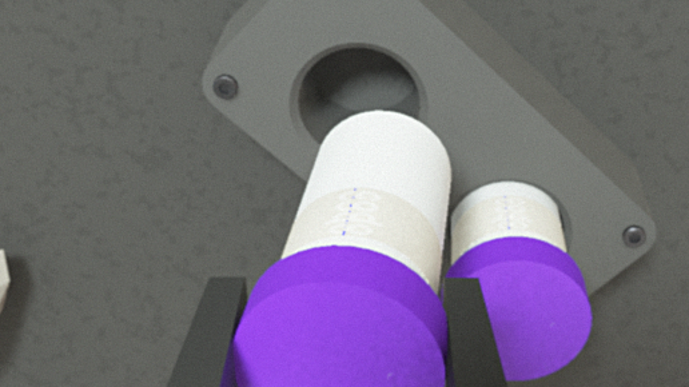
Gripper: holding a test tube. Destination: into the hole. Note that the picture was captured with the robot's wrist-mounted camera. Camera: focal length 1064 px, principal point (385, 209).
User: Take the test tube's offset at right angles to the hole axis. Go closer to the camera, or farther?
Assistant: Farther.

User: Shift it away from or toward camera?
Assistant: Away

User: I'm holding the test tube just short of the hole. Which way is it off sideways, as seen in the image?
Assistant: Right.

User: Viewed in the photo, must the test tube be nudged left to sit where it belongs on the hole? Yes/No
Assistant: Yes

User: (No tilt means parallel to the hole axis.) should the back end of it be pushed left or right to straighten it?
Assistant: right
